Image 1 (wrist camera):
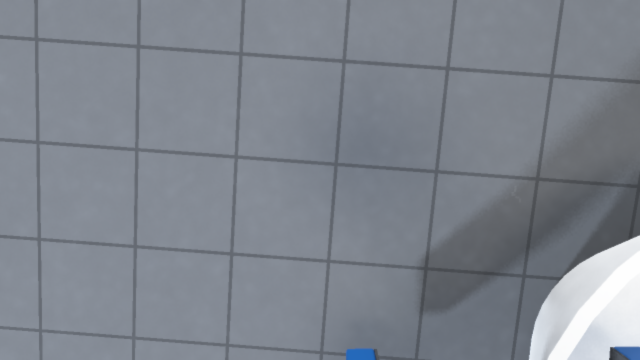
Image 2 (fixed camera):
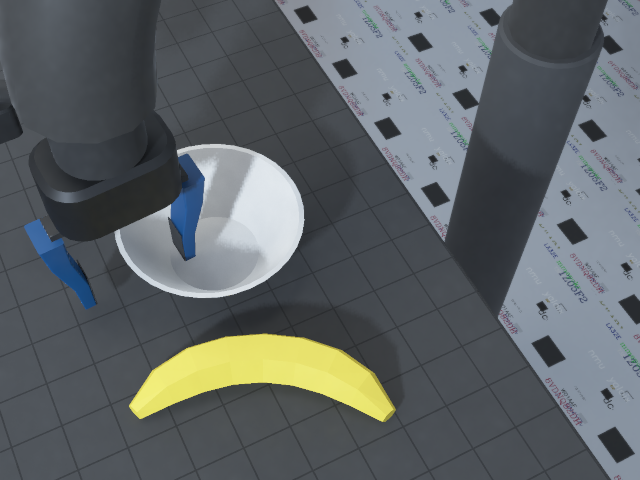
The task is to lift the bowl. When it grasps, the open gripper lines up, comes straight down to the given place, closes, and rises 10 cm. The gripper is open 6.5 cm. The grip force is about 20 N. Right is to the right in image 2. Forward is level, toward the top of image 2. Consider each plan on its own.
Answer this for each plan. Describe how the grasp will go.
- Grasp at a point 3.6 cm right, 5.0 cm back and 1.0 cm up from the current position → A finger hits the bowl on the way in.
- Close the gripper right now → It swings in the fingers, since they grip too far from its center of mass.
